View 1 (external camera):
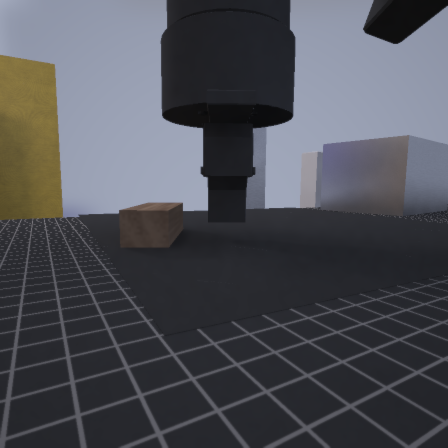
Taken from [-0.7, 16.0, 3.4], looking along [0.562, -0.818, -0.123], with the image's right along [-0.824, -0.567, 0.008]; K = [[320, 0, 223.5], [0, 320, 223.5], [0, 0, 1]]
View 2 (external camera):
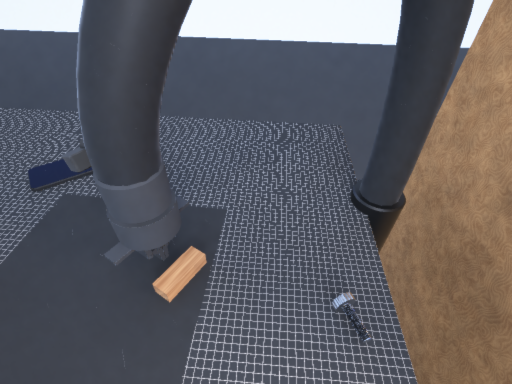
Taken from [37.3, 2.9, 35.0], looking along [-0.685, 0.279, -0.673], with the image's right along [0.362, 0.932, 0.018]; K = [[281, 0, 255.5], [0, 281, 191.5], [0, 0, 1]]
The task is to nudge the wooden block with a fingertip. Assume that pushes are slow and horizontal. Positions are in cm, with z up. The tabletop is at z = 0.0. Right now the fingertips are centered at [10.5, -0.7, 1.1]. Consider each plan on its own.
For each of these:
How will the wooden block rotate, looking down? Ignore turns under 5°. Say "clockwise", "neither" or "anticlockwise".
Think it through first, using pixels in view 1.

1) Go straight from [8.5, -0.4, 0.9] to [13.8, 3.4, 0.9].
Center of mass: [156, 221]
Path: [252, 226] to [140, 226]
Looking along the push, its line passes 1.9 cm left of the center of mass.
Pushing on the left turns it clockwise.
Answer: clockwise

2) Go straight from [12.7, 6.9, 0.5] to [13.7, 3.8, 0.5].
Center of mass: [156, 221]
Path: [99, 243] to [137, 233]
The line of the push goes through the center of mass.
That leaves almost no lever to turn it.
Answer: neither
